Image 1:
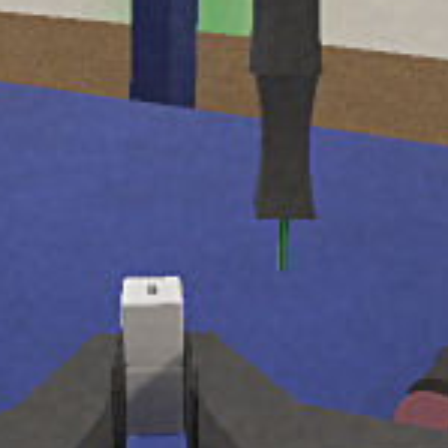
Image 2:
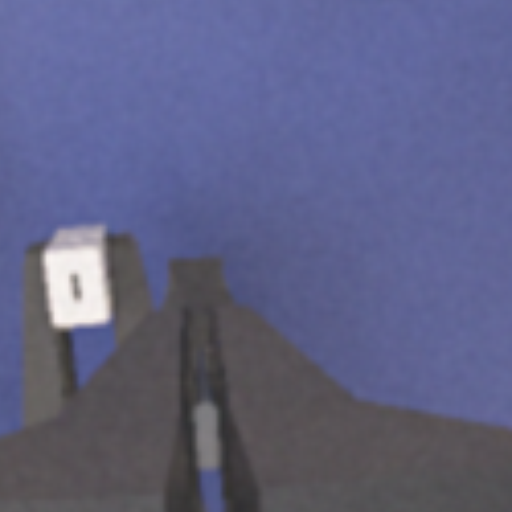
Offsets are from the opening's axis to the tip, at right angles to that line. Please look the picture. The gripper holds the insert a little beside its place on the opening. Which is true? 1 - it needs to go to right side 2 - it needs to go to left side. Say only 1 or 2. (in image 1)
2
